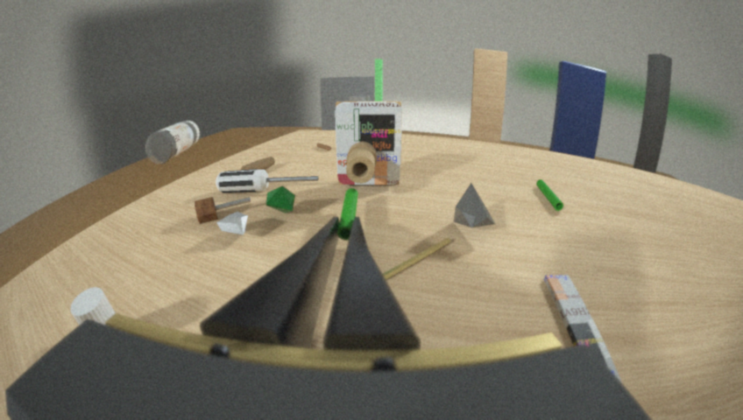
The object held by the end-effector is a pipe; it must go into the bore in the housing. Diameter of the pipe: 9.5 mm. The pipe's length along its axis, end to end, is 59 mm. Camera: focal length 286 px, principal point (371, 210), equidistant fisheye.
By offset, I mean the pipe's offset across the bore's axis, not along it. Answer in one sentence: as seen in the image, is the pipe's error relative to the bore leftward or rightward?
Its error is leftward.

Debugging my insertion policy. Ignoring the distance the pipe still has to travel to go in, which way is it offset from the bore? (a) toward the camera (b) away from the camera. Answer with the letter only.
b

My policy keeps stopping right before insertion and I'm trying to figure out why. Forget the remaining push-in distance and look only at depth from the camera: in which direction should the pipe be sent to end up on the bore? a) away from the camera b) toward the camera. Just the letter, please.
b

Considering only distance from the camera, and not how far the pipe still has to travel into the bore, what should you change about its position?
Move it closer to the camera
